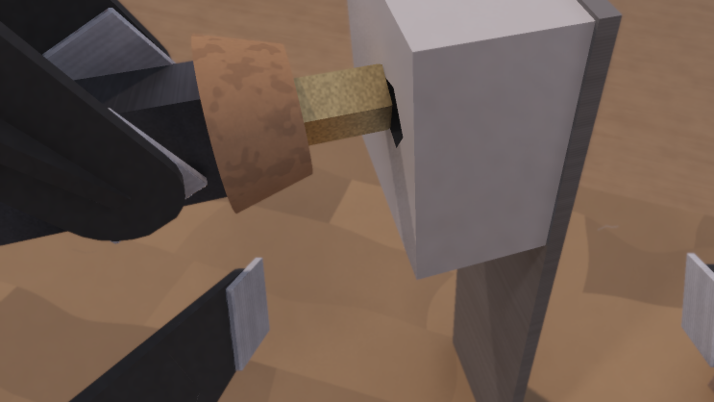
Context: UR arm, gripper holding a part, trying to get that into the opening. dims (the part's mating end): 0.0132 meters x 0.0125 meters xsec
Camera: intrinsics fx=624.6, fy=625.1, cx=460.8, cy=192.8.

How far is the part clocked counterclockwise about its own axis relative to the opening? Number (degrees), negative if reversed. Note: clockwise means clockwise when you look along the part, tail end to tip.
18
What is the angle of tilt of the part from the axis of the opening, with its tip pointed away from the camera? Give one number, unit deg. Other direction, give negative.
0
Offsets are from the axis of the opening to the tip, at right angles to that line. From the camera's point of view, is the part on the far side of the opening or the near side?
The far side
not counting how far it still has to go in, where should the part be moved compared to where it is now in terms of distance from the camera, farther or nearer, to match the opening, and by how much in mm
nearer, 3.2 mm
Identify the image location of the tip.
(383,93)
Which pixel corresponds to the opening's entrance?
(391,111)
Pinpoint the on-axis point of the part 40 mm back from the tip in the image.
(160,134)
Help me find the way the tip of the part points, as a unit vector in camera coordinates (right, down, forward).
[0.94, -0.22, 0.26]
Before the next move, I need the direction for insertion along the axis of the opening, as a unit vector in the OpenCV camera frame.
[0.94, -0.22, 0.26]
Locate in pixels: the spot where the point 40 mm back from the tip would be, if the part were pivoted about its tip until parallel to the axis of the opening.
(160,134)
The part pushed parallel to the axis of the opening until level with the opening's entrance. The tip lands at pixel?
(384,93)
